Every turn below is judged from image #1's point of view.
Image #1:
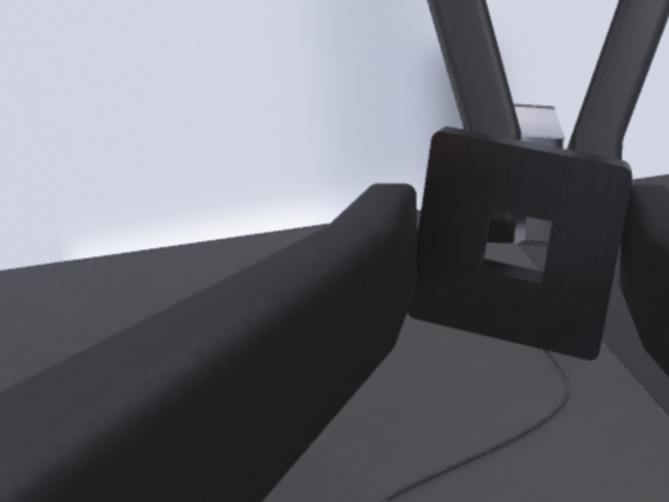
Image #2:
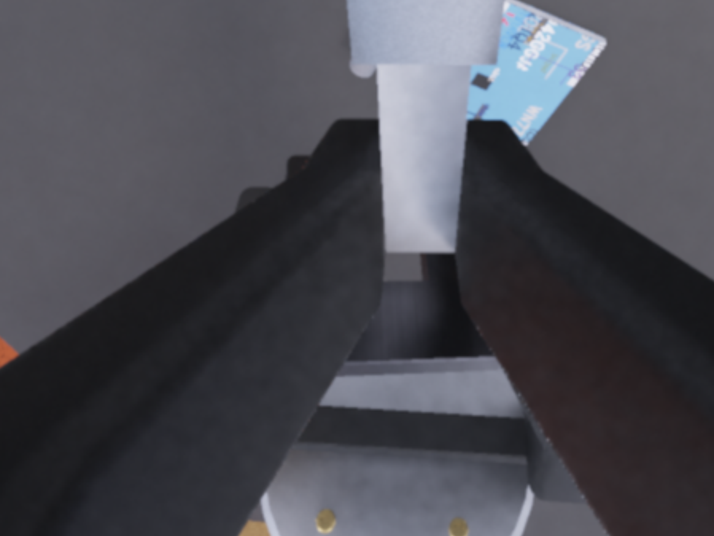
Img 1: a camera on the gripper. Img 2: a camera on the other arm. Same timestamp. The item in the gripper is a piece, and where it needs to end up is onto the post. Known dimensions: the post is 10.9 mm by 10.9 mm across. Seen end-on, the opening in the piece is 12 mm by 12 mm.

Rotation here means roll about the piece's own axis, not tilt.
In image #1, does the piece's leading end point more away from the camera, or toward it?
away
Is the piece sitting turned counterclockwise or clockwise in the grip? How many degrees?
8.5 degrees clockwise
